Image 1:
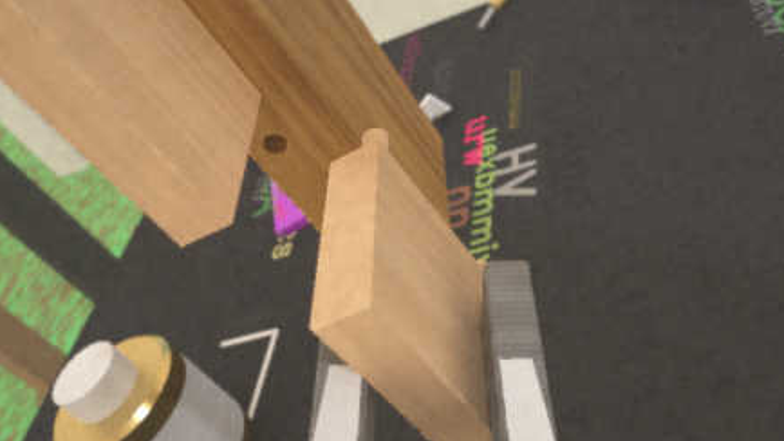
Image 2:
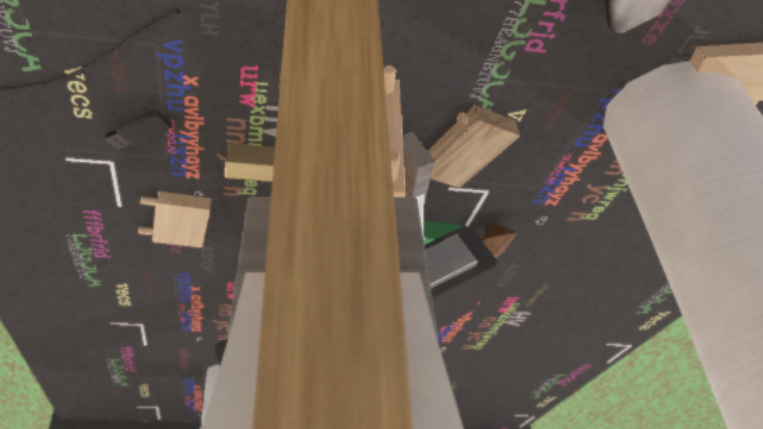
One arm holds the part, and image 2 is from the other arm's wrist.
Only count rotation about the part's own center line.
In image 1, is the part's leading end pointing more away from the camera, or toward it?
Away

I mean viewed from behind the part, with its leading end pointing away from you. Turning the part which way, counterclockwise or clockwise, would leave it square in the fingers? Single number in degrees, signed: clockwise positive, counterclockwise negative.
30

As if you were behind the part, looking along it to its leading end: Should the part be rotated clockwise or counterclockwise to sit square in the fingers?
Clockwise
